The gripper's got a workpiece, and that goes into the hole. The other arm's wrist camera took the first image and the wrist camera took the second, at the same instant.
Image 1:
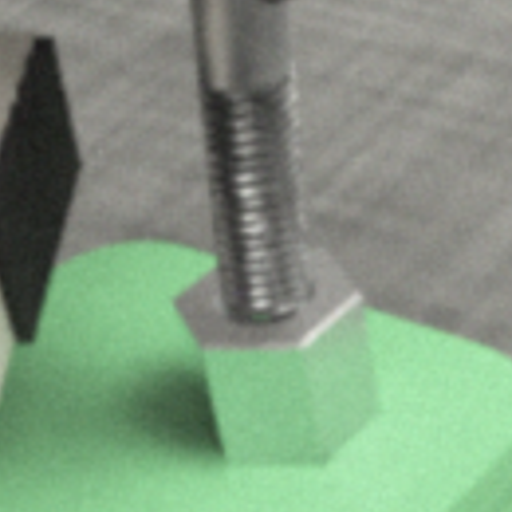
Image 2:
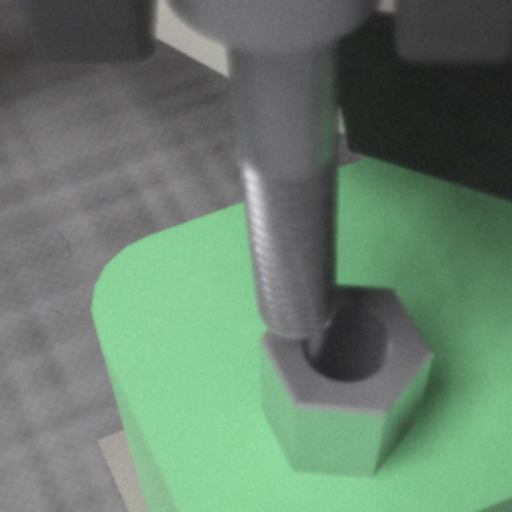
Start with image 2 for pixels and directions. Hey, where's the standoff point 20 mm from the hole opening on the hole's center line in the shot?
(362, 200)
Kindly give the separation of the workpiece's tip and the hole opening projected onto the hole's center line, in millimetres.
4 mm
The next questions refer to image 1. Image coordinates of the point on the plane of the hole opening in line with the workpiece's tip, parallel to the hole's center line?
(272, 328)
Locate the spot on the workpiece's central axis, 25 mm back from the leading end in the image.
(241, 35)
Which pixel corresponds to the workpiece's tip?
(265, 292)
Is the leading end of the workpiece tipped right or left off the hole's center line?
left
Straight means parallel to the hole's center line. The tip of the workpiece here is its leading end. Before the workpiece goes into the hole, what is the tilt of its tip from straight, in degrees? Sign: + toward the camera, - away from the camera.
-2°
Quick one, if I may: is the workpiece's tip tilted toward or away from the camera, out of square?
Away
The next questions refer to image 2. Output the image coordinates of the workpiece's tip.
(296, 305)
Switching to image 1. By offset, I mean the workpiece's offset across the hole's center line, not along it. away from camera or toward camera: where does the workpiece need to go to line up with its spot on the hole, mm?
away from camera, 5 mm
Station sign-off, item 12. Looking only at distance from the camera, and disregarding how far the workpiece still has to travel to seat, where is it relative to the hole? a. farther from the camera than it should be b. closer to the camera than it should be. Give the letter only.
b
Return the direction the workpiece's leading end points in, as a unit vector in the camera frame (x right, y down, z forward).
[0.01, 0.91, 0.41]
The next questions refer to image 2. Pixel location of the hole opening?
(346, 344)
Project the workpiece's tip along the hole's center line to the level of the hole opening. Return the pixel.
(296, 329)
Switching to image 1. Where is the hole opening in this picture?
(264, 295)
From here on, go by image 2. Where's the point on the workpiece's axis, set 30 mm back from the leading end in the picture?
(282, 53)
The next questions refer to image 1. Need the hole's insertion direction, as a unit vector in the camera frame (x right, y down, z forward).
[0.08, 0.91, 0.40]
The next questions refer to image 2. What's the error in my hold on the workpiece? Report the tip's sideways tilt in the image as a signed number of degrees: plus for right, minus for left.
3°
